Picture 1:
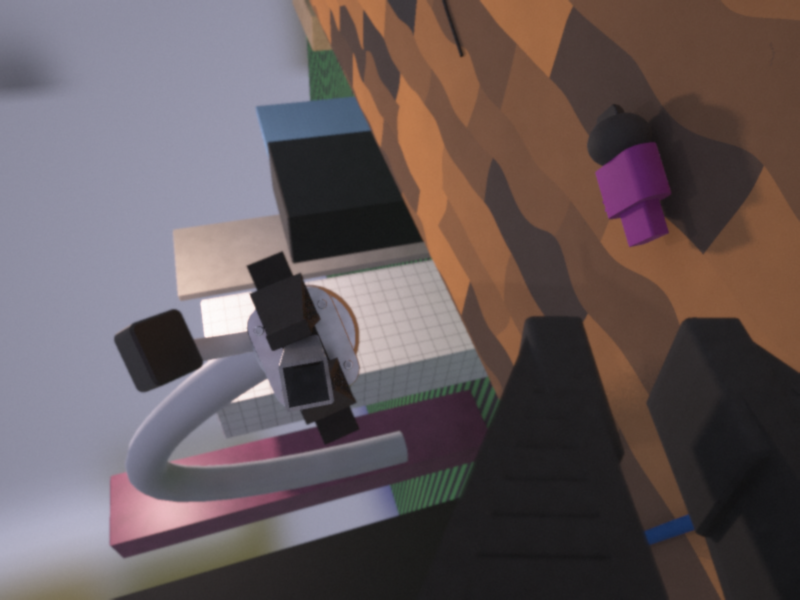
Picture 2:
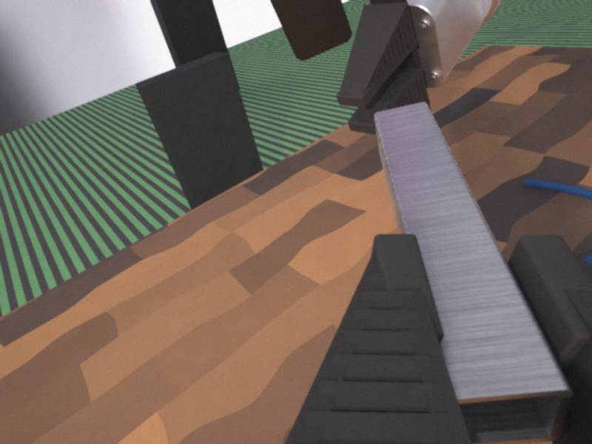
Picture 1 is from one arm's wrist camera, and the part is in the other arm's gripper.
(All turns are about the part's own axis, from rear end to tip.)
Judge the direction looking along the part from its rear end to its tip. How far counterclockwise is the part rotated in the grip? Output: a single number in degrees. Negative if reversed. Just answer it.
13.8
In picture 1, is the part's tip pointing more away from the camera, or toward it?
Toward
